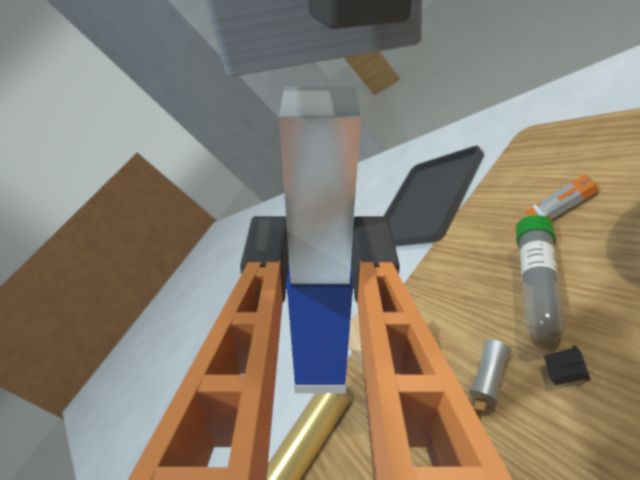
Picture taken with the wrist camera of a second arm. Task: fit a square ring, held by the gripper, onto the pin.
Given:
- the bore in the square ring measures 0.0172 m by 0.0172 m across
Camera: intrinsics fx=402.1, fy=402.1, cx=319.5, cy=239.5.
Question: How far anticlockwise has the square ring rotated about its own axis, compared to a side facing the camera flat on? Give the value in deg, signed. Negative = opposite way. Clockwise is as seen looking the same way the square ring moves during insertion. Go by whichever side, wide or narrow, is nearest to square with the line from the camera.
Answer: 1
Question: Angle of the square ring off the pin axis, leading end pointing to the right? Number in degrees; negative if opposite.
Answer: 8
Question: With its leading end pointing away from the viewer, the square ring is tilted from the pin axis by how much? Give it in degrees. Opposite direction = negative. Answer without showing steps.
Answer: 1
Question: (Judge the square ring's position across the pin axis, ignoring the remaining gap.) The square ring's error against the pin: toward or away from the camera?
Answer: Away
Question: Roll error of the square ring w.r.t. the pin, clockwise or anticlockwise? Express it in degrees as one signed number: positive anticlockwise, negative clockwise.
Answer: 3
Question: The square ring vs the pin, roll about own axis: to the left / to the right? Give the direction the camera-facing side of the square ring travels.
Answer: right
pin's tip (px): (319, 100)
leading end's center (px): (317, 33)
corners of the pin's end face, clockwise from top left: (284, 86), (355, 86), (361, 117), (278, 117)
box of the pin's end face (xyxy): [278, 86, 361, 117]
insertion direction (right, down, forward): [0.00, 0.75, 0.66]
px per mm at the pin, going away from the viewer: 1.9
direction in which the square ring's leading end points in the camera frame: [0.14, 0.73, 0.67]
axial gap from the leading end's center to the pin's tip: 12 mm
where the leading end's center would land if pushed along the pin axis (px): (317, 91)
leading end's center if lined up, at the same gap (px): (319, 40)
